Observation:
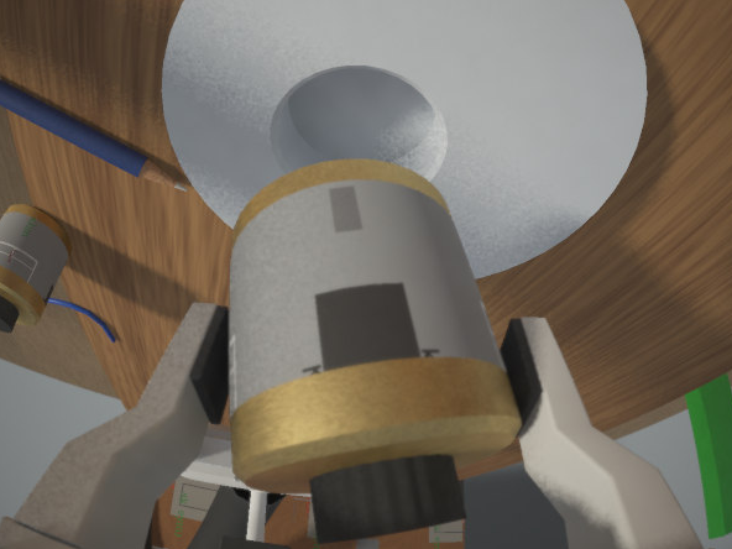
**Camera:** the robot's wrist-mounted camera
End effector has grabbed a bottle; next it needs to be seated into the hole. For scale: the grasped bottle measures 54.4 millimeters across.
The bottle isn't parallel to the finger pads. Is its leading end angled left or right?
left
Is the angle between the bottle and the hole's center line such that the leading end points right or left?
left
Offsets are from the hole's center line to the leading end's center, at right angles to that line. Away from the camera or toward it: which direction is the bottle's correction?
Away from the camera.
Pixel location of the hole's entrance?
[357, 144]
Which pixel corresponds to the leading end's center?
[342, 239]
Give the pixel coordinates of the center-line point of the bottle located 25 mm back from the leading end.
[356, 327]
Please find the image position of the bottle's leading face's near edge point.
[349, 160]
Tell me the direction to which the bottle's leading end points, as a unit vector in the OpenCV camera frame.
[-0.16, -0.80, 0.58]
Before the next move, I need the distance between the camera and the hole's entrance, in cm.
14.6 cm
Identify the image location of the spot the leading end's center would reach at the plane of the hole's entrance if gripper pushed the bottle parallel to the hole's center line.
[354, 129]
